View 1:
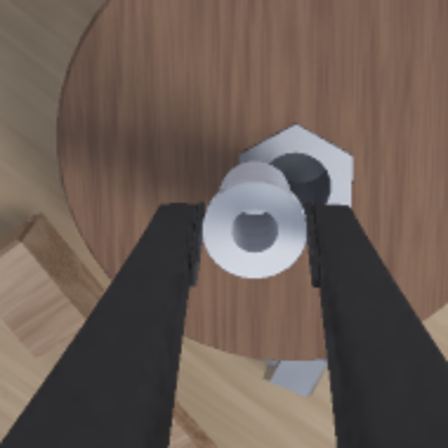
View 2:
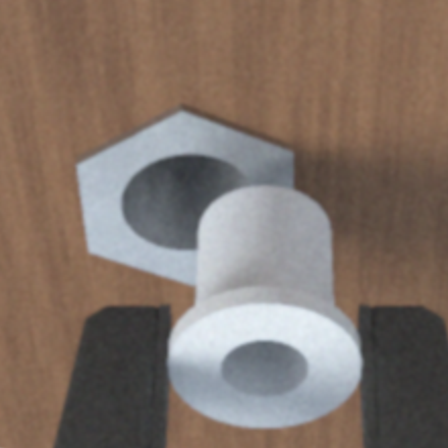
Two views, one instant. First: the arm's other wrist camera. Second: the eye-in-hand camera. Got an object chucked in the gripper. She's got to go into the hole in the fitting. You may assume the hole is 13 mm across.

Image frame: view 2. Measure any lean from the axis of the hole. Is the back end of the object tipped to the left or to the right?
left
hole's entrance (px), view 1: (295, 186)
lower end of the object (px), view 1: (255, 194)
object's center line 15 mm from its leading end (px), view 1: (254, 227)
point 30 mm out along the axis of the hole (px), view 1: (288, 253)
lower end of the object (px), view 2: (264, 233)
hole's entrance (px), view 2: (188, 203)
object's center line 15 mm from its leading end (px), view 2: (264, 354)
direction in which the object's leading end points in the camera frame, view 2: [0.00, -0.72, 0.69]
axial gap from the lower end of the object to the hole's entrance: 4.7 mm
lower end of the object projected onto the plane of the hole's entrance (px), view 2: (261, 199)
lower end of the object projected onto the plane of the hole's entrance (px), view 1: (257, 185)
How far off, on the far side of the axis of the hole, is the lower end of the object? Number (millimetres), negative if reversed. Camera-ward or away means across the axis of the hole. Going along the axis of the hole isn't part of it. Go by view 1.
1.1
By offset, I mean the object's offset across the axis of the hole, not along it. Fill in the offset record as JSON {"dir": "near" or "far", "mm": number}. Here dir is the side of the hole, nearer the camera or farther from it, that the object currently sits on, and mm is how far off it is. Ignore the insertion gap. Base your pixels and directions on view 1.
{"dir": "far", "mm": 1.1}
